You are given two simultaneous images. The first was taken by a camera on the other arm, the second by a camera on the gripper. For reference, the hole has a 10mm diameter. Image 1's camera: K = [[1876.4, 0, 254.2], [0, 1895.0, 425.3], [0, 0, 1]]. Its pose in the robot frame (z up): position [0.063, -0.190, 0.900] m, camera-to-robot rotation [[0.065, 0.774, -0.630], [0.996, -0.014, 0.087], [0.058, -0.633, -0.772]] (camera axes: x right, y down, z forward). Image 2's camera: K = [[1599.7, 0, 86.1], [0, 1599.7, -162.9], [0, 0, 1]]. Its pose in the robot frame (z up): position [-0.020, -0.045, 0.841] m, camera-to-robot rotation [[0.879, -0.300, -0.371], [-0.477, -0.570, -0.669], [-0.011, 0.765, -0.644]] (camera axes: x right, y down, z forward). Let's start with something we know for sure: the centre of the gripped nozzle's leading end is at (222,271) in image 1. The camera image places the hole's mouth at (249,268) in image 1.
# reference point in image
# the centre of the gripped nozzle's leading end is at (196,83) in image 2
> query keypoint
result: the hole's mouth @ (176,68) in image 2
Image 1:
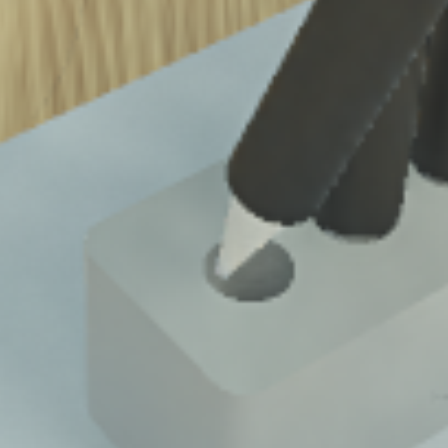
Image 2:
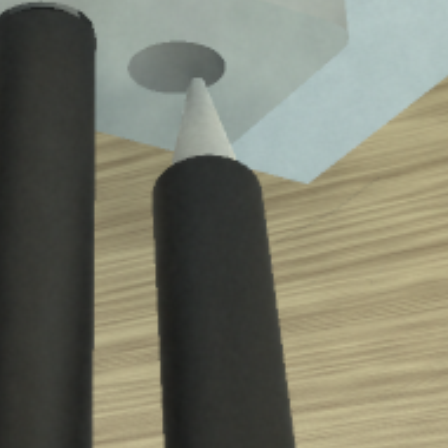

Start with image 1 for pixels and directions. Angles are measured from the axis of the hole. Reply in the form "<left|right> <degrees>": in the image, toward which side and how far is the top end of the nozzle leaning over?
right 17

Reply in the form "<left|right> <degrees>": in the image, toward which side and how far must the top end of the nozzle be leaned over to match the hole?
left 17

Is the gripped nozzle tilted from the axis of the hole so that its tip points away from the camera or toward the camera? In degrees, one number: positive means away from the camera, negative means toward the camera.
8

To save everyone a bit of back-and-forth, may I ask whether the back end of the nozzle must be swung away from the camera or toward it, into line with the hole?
Away

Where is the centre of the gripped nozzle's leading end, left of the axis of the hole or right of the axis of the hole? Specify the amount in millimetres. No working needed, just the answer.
3 mm left

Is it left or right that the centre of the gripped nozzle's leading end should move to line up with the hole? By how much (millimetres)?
3 mm right

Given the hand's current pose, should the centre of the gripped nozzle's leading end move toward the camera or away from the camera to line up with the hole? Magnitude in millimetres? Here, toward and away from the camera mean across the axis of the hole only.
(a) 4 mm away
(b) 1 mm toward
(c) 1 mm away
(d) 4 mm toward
c

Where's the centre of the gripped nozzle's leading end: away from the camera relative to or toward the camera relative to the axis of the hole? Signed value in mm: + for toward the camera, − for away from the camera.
1

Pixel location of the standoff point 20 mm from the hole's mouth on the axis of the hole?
(260,128)

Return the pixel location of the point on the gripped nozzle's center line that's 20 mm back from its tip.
(287,160)

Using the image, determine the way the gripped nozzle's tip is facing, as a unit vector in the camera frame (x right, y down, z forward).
[-0.34, 0.48, 0.81]

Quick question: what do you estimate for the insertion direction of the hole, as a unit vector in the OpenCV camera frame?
[-0.06, 0.63, 0.77]

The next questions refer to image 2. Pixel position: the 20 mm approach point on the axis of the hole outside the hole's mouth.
(182,249)

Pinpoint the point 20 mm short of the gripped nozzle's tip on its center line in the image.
(209,224)

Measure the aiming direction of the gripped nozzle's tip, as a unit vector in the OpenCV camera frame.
[0.00, -0.52, 0.85]

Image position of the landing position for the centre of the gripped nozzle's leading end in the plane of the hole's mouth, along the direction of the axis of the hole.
(196,79)

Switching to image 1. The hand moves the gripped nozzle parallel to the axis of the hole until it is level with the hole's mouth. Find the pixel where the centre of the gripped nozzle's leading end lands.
(222,274)
